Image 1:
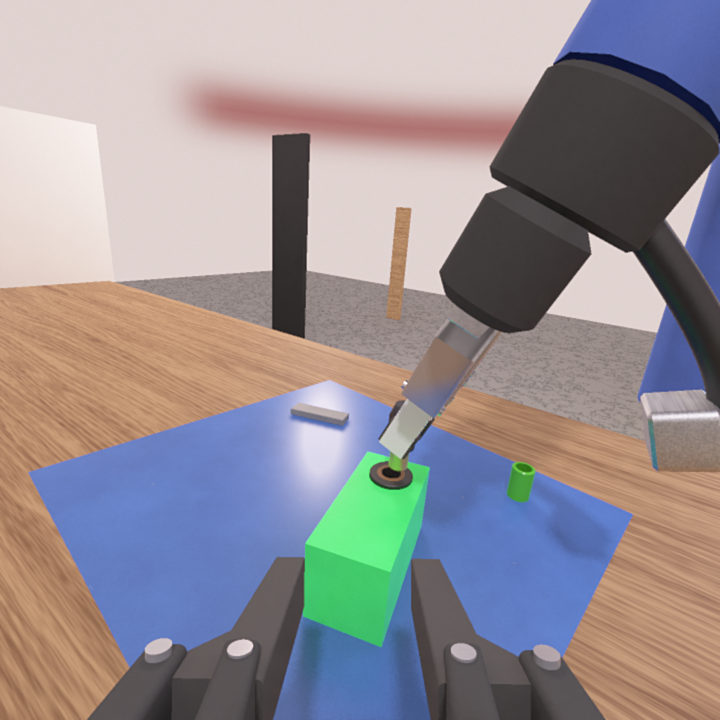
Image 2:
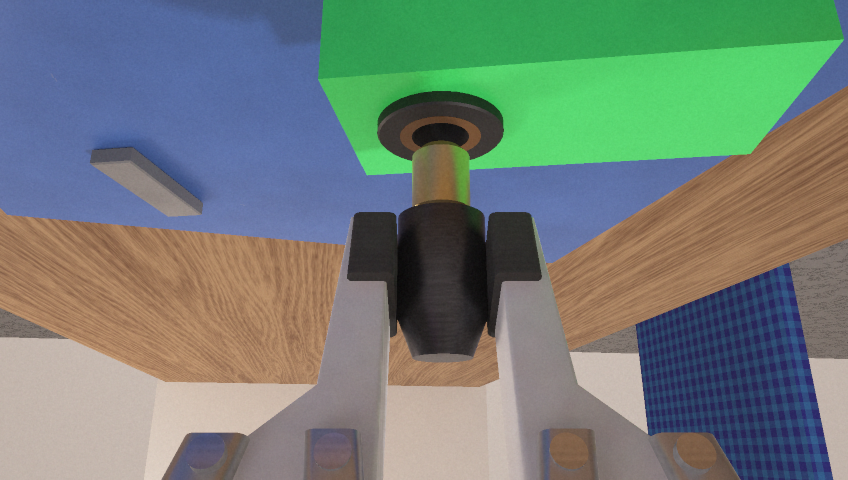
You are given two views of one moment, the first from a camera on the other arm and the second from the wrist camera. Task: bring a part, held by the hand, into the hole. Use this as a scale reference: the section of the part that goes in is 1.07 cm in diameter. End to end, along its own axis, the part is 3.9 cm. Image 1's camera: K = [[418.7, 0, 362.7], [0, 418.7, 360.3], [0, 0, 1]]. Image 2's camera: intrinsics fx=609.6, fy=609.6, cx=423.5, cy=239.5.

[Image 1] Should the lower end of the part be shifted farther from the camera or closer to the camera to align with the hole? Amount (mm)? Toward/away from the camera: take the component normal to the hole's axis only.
1.1 mm farther
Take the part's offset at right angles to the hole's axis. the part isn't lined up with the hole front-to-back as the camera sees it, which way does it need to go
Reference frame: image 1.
back, away from the camera
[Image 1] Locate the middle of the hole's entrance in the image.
x=391, y=472
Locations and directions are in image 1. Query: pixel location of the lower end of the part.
x=397, y=467
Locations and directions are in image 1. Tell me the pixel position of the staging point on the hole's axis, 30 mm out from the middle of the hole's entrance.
x=396, y=425
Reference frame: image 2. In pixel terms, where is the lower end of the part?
x=440, y=150
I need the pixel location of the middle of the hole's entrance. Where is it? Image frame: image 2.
x=440, y=137
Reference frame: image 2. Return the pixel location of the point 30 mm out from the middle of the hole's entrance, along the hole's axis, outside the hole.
x=441, y=284
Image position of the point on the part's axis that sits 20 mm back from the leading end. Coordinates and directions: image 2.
x=441, y=250
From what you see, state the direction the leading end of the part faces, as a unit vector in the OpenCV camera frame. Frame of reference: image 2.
[0.00, -0.94, 0.33]
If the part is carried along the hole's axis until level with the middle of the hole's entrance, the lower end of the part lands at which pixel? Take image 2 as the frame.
x=440, y=128
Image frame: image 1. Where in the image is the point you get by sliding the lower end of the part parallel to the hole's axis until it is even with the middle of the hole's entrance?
x=396, y=474
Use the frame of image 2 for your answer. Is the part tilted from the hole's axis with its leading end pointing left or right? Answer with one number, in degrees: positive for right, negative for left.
0
